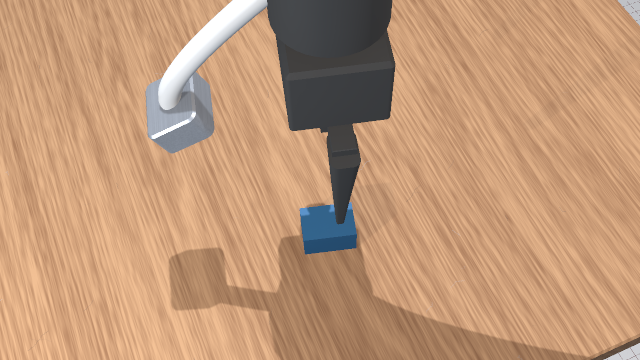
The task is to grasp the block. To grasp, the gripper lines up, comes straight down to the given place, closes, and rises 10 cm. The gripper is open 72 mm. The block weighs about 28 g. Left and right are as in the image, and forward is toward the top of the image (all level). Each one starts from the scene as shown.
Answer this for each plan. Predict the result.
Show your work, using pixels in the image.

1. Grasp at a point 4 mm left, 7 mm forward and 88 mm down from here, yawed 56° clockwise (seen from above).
Open fingertips: [294, 248] and [358, 196]
Their height above the table: 6 mm
Way in: clear.
The fingers overlap it by 18 mm from their tips.
They meet a corner or a slope.
That's too steep for friction to hold.
Answer: It slips out as the fingers close.

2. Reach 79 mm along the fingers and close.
Open fingertips: [325, 187] and [338, 264]
Their height above the table: 16 mm
Way in: clear.
The fingers overlap it by 9 mm from their tips.
Width at the pads: 28 mm
Once gripped, the pads press on it head-on.
Weight: about 28 g
Center of mass: [328, 228], 4 mm horizontally from the middle of where it's gripped
The pads can hold that.
Answer: It's held firmly, and lifts cleanly.

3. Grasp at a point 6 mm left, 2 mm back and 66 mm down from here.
Open fingertips: [318, 180] and [330, 259]
Their height above the table: 29 mm
Way in: clear.
Between the pads: nothing. They close 4 mm short of it.
Answer: The fingers miss it, and close on air.

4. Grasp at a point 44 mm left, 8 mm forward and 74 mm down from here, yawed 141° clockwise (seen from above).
Open fingertips: [246, 188] and [309, 240]
Their height above the table: 21 mm
Way in: a finger hits the block at [312, 237].
Answer: A finger hits the block on the way in.

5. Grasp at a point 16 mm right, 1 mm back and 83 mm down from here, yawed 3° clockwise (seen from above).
Open fingertips: [347, 189] and [357, 267]
Their height above the table: 12 mm
Way in: clear.
The fingers overlap it by 13 mm from their tips.
Width at the pads: 28 mm
Once gripped, the pads press on it head-on.
Weight: about 28 g
Center of mass: [328, 228], 20 mm horizontally from the middle of where it's gripped
The pads can hold that.
Answer: It's held firmly, and lifts cleanly.

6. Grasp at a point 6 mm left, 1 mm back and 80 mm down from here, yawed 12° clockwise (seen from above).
Open fingertips: [321, 266] and [327, 188]
Their height above the table: 15 mm
Way in: clear.
The fingers overlap it by 10 mm from their tips.
Width at the pads: 30 mm
Once gripped, the pads press on it about 10° from head-on.
Weight: about 28 g
Center of mass: [328, 228], 3 mm horizontally from the middle of where it's gripped
The pads can hold that.
Answer: It's held firmly, and lifts cleanly.

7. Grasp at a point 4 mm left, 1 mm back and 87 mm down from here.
Open fingertips: [321, 193] and [334, 270]
Their height above the table: 7 mm
Way in: clear.
The fingers overlap it by 17 mm from their tips.
Width at the pads: 29 mm
Once gripped, the pads press on it head-on.
Weight: about 28 g
Center of mass: [328, 228], 0 mm horizontally from the middle of where it's gripped
The pads can hold that.
Answer: It's held firmly, and lifts cleanly.

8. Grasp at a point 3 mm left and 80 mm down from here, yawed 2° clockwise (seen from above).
Open fingertips: [323, 186] and [333, 265]
Their height above the table: 15 mm
Way in: clear.
The fingers overlap it by 10 mm from their tips.
Width at the pads: 29 mm
Once gripped, the pads press on it head-on.
Weight: about 28 g
Center of mass: [328, 228], 1 mm horizontally from the middle of where it's gripped
The pads can hold that.
Answer: It's held firmly, and lifts cleanly.
